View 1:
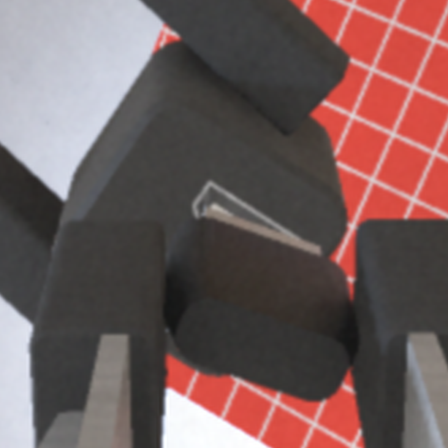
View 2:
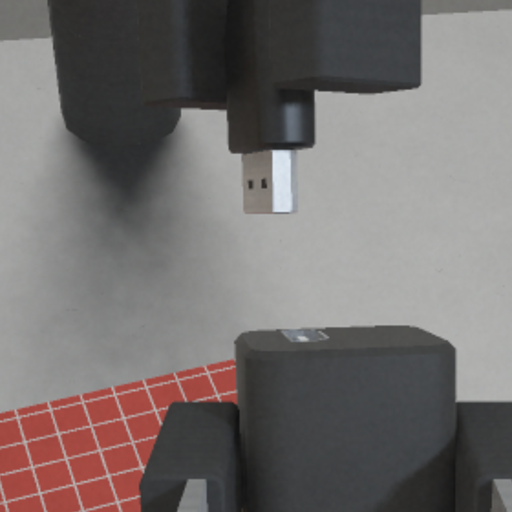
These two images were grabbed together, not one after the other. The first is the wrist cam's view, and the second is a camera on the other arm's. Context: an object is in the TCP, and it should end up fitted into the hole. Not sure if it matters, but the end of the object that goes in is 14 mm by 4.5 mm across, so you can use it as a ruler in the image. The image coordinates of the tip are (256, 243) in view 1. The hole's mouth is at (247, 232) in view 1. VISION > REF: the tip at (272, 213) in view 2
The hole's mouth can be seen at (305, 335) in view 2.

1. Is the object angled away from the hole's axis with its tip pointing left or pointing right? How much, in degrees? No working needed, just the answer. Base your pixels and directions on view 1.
0 deg
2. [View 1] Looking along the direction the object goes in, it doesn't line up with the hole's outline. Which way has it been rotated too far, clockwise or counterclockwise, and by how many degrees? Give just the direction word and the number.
counterclockwise 14
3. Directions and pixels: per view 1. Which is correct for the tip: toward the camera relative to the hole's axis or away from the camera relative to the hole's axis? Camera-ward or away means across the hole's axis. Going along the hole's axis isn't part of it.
Toward
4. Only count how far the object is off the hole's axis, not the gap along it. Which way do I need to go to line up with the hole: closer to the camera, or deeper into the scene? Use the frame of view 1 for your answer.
Deeper into the scene.
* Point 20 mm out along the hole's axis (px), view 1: (250, 289)
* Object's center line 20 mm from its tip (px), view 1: (260, 307)
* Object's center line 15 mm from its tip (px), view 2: (269, 107)
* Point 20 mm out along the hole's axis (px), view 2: (301, 202)
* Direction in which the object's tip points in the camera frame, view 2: [0.02, 0.97, 0.23]
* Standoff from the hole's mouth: 18.5 mm
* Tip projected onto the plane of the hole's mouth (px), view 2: (276, 338)
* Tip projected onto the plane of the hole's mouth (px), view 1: (252, 193)
